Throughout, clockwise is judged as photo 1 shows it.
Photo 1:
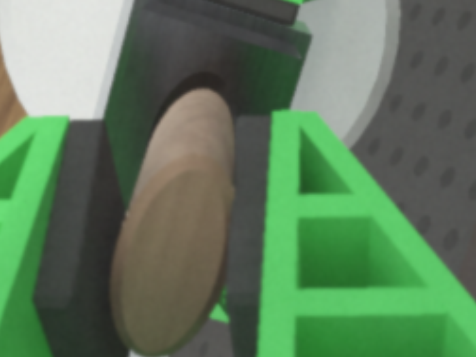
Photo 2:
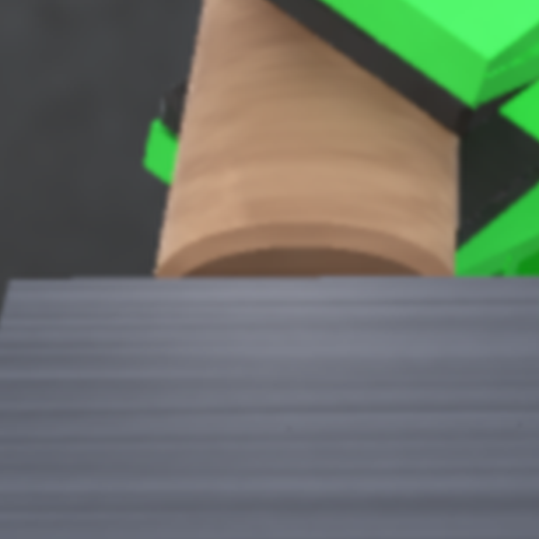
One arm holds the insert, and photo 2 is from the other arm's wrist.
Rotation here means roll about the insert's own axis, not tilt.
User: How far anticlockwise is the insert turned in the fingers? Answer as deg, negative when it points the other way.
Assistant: -18.9
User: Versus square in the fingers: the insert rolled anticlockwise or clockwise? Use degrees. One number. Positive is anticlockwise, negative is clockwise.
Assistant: -18.9
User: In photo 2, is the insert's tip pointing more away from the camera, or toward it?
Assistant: Toward
